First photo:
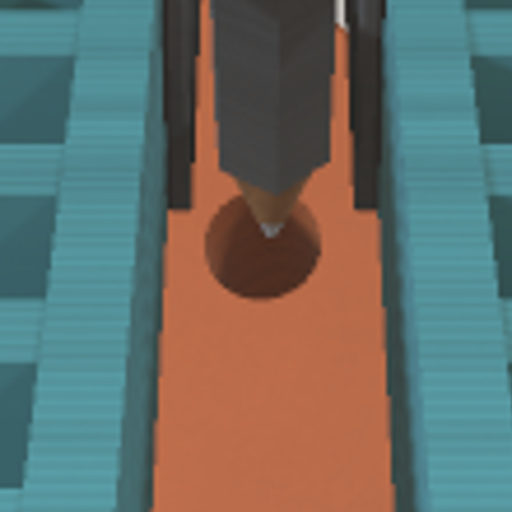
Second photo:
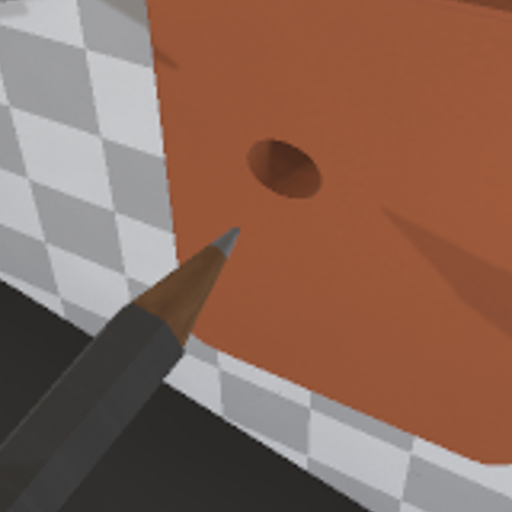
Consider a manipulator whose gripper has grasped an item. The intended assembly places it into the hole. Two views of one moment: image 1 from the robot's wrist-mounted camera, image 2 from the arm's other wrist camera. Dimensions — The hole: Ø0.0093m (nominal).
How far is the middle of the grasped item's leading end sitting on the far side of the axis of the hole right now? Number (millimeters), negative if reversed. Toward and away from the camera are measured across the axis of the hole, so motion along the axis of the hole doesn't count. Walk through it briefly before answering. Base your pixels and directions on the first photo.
The first photo: leading end at [271, 232], hole at [262, 243]
The second photo: leading end at [236, 229], hole at [283, 169]
Let g be the gap along the axis, d the offset away from the first photo's camera, and s the offset to the right in the first photo
s ≈ 0.8 mm
In the first photo it looks 0.7 mm out along the axis: 0.36 g + 0.93 d - 0.01 s = 0.7
In the second photo it looks 7.9 mm out along the axis: 0.79 g + 0.62 d - 0.03 s = 7.9
Solving: g = 13.5 mm, d = -4.5 mm
Final answer: -4.5

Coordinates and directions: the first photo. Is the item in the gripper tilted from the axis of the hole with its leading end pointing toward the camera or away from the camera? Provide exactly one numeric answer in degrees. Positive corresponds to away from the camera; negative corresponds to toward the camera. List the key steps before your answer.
If it were straight, the item would be seen about 22° from end-on
It's seen about 23° from end-on
Its tail end leans 23 - 22 = 1° away from the camera, so its leading end points toward the camera
Final answer: -1
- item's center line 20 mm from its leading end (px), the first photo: [271, 111]
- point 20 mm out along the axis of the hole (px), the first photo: [239, 143]
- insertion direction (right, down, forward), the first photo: [0.08, 0.52, 0.85]
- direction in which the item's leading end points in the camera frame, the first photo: [0.00, 0.55, 0.83]
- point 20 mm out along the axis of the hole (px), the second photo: [201, 293]
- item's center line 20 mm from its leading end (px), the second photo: [126, 360]
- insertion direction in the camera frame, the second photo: [0.57, -0.69, 0.45]
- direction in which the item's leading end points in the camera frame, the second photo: [0.64, -0.65, 0.41]
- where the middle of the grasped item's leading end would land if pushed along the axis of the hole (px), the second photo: [293, 145]
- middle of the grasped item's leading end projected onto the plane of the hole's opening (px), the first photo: [285, 296]

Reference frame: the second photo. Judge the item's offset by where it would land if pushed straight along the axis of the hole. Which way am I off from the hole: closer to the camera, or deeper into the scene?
Closer to the camera.

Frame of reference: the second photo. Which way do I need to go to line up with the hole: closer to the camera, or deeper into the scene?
Deeper into the scene.
